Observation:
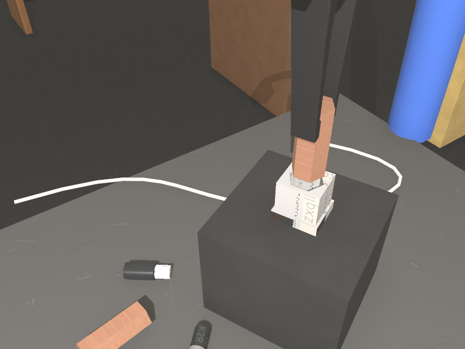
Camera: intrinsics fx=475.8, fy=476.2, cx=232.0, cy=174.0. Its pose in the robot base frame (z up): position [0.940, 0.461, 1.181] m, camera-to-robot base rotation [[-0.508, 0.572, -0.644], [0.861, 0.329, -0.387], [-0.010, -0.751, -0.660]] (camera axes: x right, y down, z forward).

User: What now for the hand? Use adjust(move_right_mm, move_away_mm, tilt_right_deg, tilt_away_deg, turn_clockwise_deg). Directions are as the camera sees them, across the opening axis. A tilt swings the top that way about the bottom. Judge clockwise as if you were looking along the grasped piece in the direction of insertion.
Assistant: adjust(-0.6, 0.2, 0, 0, 0)
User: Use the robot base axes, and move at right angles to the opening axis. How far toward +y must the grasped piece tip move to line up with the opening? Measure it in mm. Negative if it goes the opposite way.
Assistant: -0.6
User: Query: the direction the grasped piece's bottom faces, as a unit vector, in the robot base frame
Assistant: [0.00, 0.00, -1.00]
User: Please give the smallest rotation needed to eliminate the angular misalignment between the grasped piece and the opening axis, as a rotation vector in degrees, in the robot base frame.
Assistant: [0, 0, 0]
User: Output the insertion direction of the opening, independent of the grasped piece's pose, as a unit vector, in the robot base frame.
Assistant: [0.00, 0.00, -1.00]
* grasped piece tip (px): (307, 170)
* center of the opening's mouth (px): (306, 178)
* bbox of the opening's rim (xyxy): [289, 167, 323, 190]
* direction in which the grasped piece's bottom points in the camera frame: [0.01, 0.75, 0.66]
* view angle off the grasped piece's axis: 49.4°
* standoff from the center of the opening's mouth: 8.1 mm
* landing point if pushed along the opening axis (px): (306, 178)
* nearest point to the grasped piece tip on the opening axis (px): (307, 170)
